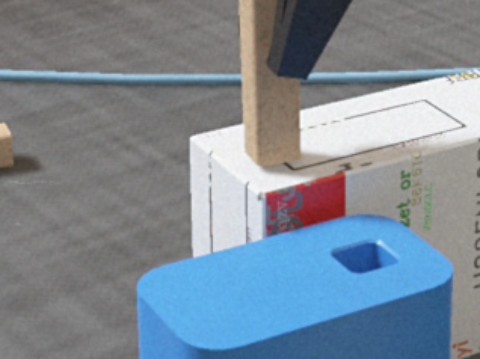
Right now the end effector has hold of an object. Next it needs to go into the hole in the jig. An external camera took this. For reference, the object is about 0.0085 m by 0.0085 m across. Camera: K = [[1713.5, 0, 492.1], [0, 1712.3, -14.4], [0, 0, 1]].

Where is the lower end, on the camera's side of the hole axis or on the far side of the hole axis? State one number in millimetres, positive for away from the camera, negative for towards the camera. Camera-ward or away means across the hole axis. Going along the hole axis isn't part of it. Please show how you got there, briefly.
Lower end at [272, 154], hole at [365, 256]
Gap along the axis ≈ 7.9 mm
Pushed straight in, it lands at [273, 194]
Its miss has a component of 63.1 px away from the camera
Scale that way ≈ 2.72 px/mm
Offset = 63.1 / 2.72 = 23.2 mm
Answer: +23.2
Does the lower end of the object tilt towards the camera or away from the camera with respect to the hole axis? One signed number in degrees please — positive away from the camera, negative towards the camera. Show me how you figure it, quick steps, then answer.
Lower end at [272, 154]
20 mm back along its center line: [269, 47]
If it were straight, that would be at [271, 49]
The difference has a component of 1.7 px away from the camera
At about 2.16 px/mm, that's 1.7 / 2.16 = 0.8 mm
Its tail end leans asin(0.8 / 20) = 2° that way, so its lower end points towards the camera
Answer: -2
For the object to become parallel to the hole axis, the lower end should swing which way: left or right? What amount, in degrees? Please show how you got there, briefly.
Lower end at [272, 154]
20 mm back along its center line: [269, 47]
If it were straight, that would be at [271, 49]
The difference has a component of 2.2 px left
At about 5.81 px/mm, that's 2.2 / 5.81 = 0.4 mm
Its tail end leans asin(0.4 / 20) = 1° that way, so its lower end points right
Answer: Left, 1 degree
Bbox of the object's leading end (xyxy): [242, 141, 303, 167]
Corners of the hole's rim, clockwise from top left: [329, 251], [375, 238], [402, 260], [355, 274]
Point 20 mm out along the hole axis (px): [366, 147]
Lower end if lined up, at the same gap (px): [366, 213]
